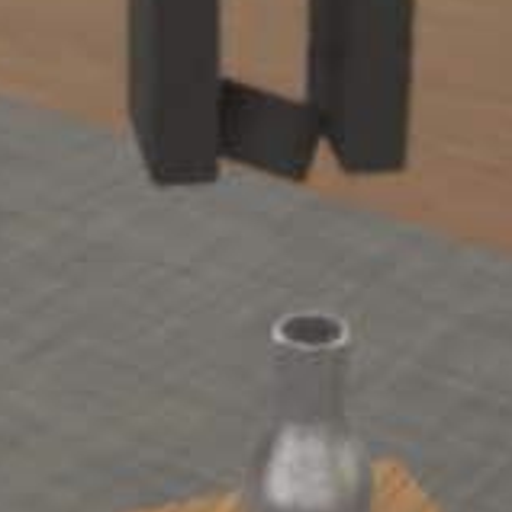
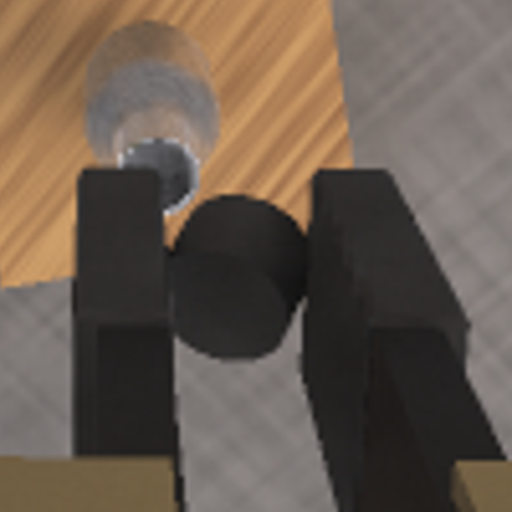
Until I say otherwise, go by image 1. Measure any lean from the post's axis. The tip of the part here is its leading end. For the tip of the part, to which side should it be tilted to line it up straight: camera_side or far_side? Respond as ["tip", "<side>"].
["tip", "far_side"]
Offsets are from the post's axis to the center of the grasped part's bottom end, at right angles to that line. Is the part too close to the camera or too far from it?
Too close
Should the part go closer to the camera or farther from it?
Farther
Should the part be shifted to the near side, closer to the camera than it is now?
No
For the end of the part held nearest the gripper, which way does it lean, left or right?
right
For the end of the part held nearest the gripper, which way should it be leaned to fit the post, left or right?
left
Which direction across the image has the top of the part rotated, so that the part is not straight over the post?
Right
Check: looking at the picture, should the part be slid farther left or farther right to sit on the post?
Farther right
